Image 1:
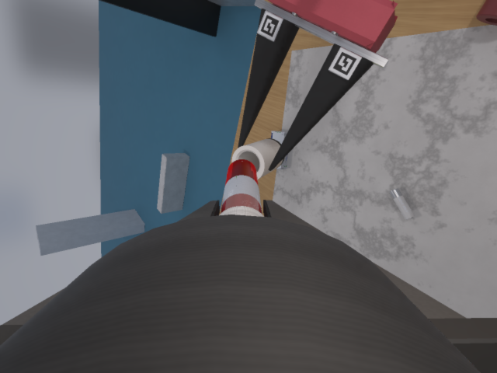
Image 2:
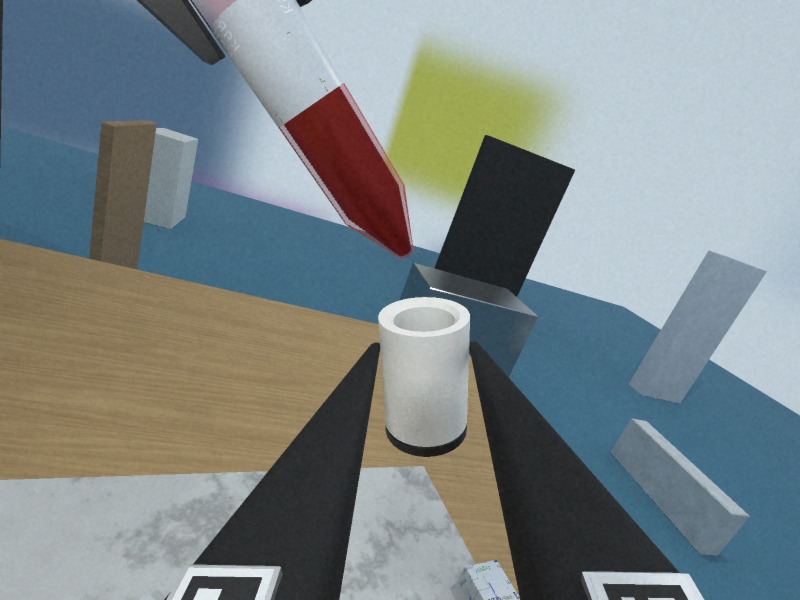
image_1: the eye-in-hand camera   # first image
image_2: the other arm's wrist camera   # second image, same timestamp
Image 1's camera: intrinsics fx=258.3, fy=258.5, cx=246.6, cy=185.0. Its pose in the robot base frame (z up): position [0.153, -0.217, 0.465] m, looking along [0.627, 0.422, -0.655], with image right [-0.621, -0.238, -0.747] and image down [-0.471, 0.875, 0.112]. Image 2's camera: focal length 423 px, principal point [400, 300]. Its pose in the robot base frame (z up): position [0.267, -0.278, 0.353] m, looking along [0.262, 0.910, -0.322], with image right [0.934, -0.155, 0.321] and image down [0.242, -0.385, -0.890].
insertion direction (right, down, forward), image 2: [0.04, 0.92, 0.40]

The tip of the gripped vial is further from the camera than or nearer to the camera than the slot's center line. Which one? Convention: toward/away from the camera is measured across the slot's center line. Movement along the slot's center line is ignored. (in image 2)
nearer

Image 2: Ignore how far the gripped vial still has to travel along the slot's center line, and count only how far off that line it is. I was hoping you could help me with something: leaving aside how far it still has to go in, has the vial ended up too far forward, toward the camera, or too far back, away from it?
forward
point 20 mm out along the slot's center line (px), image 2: [423, 267]
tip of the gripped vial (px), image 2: [406, 253]
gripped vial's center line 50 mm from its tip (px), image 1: [241, 188]
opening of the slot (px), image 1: [247, 163]

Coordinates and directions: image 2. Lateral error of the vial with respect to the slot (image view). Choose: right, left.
Left

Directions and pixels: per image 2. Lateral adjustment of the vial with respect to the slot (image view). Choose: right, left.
Right
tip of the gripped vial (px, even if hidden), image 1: [242, 164]
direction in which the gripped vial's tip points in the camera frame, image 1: [-0.01, -0.40, 0.92]
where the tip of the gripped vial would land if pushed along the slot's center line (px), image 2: [408, 327]
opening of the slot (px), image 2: [423, 315]
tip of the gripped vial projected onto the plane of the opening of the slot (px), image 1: [256, 158]
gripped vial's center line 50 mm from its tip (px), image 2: [321, 120]

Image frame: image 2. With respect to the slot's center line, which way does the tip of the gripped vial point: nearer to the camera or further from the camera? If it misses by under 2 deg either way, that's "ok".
further

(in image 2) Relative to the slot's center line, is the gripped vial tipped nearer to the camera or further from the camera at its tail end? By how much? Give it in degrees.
nearer, 8 deg
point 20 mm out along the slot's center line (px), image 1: [237, 168]

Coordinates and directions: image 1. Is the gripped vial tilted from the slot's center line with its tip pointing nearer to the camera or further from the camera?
further

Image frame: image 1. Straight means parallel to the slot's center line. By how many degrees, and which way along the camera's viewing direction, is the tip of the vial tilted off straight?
24° away from the camera
